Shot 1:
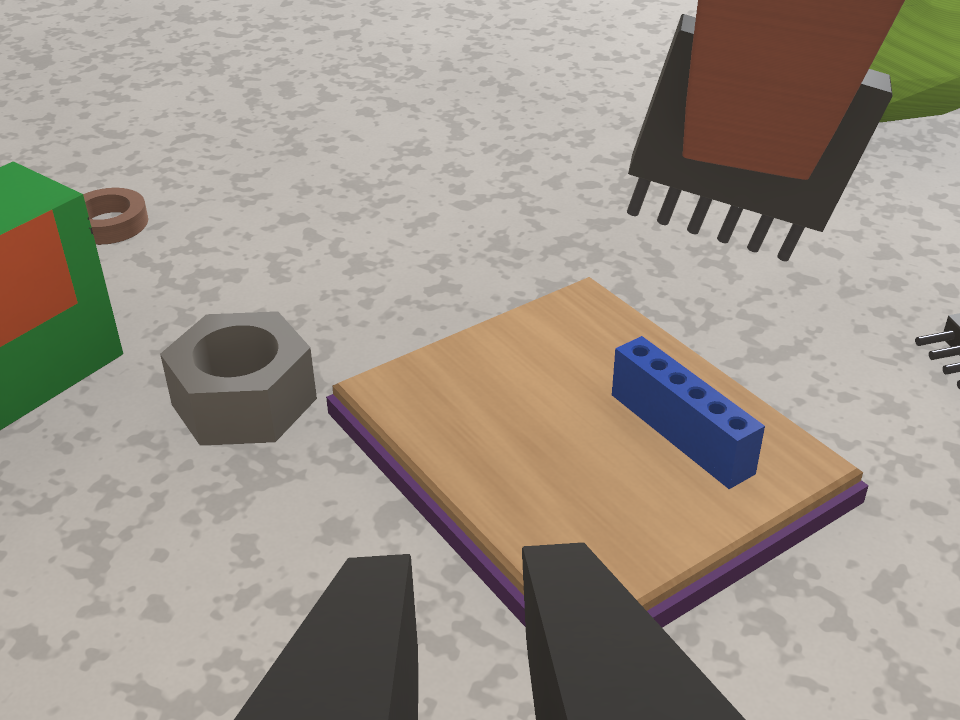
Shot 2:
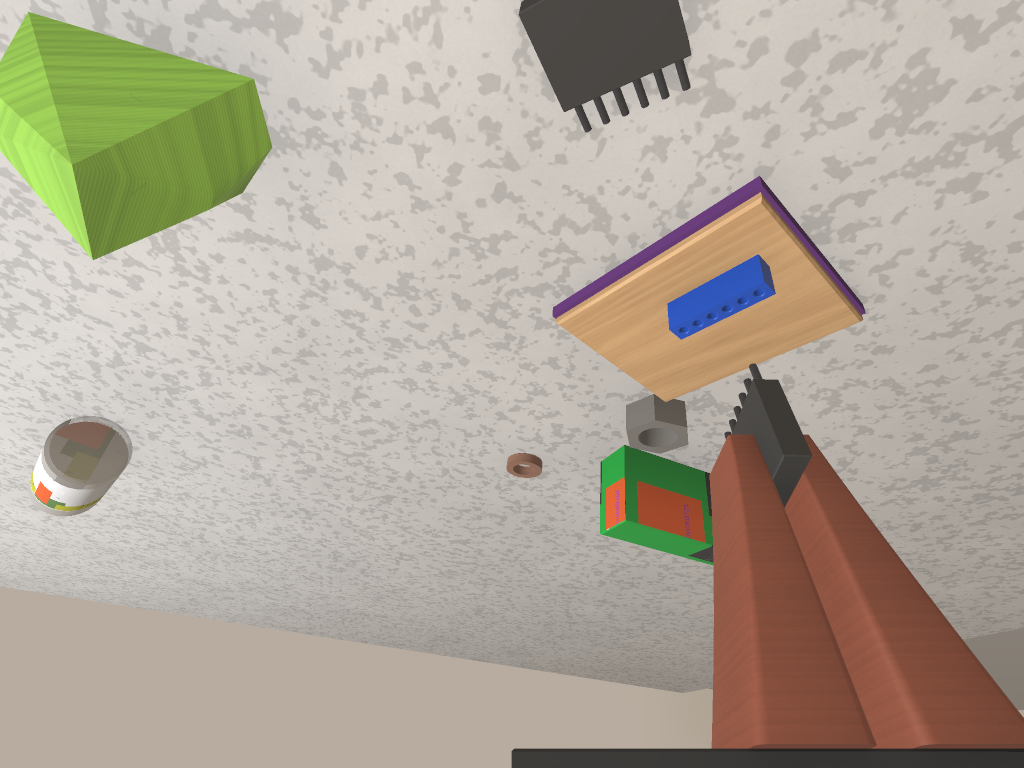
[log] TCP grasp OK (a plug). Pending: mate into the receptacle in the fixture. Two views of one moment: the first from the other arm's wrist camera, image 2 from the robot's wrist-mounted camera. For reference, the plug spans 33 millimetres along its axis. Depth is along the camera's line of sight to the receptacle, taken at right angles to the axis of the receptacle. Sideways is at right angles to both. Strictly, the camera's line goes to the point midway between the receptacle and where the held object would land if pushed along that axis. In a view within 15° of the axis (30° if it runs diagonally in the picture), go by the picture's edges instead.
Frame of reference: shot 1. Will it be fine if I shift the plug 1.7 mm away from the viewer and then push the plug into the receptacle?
Not yet. Swing the plug's rear end 13.2° to the left and 2.5° away from the viewer, pivoting on its leading end. Roll it 43.3° clockwise, as seen from its rear end. Then make that move, and slide it straight in.
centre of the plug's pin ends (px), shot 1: (707, 235)
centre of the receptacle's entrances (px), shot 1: (687, 385)
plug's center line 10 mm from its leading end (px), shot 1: (729, 184)
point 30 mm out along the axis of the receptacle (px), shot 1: (705, 244)
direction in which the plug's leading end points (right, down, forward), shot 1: [-0.20, 0.71, 0.67]
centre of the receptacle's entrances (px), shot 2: (719, 312)
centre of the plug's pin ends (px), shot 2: (739, 401)
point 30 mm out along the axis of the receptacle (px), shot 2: (731, 392)
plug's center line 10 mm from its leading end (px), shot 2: (749, 428)
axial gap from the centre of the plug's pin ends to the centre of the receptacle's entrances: 32.9 mm
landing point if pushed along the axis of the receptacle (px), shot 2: (725, 312)
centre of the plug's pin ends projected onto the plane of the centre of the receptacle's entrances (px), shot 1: (687, 391)
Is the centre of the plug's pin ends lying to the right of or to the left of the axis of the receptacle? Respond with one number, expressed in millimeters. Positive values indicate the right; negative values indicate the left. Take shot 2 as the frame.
1.6
